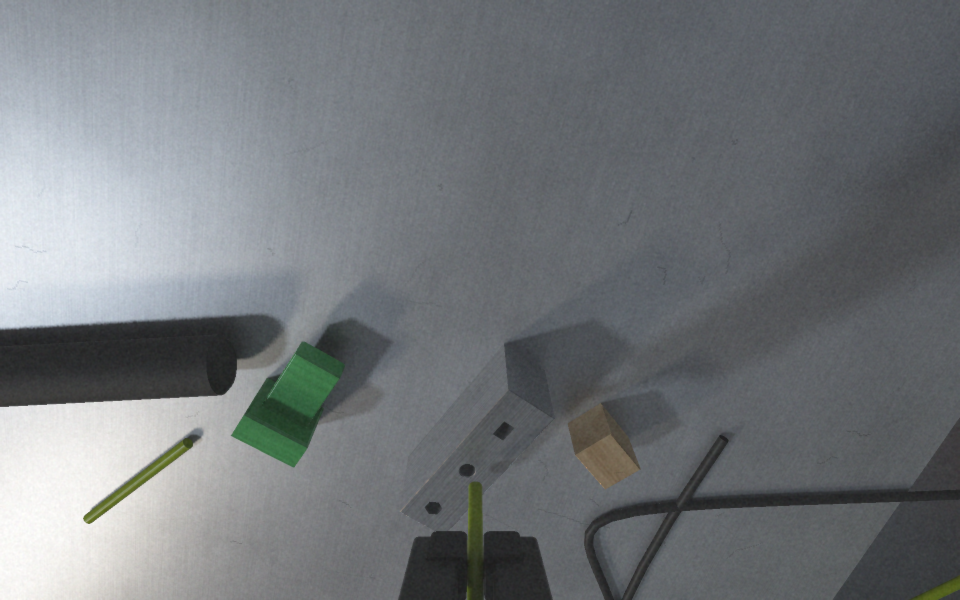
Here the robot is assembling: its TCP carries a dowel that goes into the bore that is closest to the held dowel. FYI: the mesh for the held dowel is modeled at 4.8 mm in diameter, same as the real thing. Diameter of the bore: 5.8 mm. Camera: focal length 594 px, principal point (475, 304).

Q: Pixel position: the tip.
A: (475, 486)
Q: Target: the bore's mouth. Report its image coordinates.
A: (467, 470)
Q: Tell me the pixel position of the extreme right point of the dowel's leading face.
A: (482, 486)
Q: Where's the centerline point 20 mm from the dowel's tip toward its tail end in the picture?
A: (475, 529)
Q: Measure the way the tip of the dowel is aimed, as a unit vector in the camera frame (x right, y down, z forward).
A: [0.00, -0.40, 0.92]
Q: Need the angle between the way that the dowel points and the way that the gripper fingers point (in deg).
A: 24
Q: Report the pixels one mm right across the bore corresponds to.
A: 2.8
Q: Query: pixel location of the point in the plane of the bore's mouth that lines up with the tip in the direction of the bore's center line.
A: (475, 473)
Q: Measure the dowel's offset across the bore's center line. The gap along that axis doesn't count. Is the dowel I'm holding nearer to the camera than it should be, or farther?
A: It's farther than it should be.
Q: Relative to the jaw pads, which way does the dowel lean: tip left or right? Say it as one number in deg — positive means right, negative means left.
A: 0
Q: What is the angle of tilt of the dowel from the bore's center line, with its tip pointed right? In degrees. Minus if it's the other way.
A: 0
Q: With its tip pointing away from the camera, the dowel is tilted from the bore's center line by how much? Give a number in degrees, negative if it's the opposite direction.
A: 0
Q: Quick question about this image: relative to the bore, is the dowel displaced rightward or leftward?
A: It's displaced rightward.
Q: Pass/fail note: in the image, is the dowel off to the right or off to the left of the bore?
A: Off to the right
